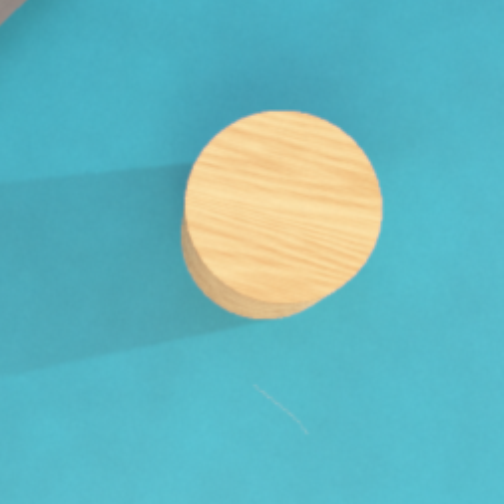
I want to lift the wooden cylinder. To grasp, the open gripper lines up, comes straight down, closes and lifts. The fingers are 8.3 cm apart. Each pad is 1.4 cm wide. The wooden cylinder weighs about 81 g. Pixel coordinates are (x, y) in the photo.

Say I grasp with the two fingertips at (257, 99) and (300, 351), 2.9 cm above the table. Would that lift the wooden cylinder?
Yes.
